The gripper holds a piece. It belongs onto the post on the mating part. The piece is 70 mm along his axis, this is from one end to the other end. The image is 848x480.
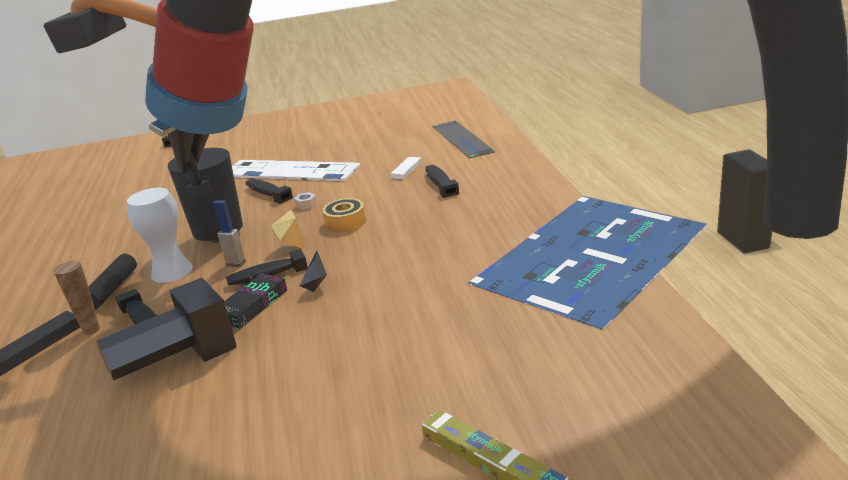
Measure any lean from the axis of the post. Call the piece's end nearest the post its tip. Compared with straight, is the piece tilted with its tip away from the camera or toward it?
It's tilted with its tip toward the camera.

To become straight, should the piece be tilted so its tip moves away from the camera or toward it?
It should be tilted so its tip moves away from the camera.

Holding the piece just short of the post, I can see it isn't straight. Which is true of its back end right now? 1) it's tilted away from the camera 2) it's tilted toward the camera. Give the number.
1

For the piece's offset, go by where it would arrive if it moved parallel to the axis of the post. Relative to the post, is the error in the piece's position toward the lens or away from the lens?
Away from the lens

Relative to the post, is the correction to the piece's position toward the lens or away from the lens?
Toward the lens

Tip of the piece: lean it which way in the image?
Left

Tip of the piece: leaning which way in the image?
Right

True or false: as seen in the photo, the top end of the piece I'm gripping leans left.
True

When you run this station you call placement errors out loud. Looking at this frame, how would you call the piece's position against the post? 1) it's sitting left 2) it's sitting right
1
